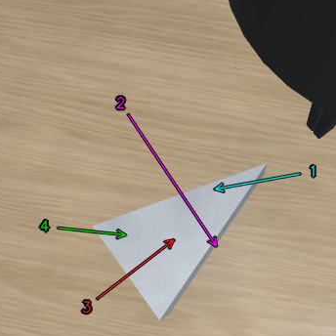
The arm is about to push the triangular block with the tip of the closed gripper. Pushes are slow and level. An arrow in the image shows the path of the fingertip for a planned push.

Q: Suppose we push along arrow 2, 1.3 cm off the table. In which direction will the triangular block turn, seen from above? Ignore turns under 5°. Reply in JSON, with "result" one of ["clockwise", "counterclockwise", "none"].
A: {"result": "clockwise"}
